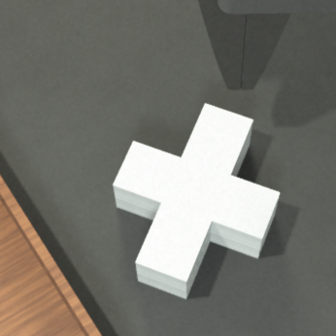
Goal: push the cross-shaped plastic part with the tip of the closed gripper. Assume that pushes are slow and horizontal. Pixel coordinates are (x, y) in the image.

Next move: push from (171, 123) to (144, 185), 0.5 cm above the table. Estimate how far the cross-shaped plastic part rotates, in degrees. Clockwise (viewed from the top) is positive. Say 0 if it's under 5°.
-17
